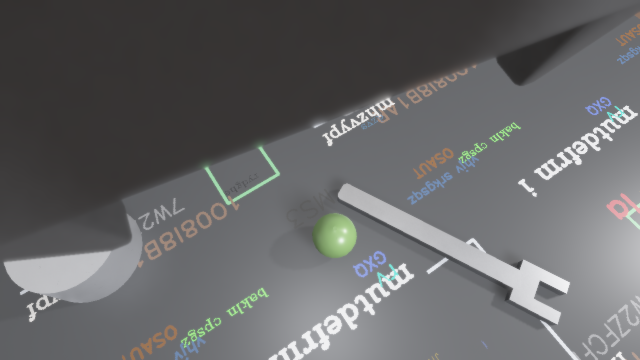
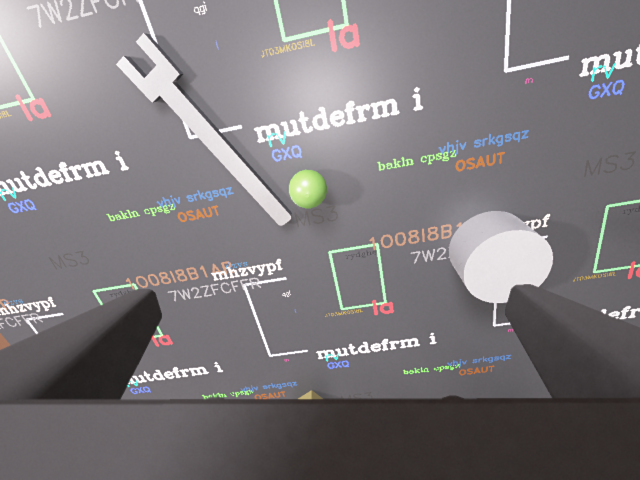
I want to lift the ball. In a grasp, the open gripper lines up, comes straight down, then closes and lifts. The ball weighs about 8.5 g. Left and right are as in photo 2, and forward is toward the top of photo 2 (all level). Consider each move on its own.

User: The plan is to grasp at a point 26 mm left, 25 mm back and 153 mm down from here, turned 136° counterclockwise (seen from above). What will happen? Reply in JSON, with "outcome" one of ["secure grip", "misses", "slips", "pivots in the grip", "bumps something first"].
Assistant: {"outcome": "misses"}

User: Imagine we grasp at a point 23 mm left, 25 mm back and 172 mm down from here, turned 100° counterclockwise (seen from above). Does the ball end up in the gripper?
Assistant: Yes.

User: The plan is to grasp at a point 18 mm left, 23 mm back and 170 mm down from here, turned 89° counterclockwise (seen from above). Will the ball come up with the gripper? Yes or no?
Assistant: Yes

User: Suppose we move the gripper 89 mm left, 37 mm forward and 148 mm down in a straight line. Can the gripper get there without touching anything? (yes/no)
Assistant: yes

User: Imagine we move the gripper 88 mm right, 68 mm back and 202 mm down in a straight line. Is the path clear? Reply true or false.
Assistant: false

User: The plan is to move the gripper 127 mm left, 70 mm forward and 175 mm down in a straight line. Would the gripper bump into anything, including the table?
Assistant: No
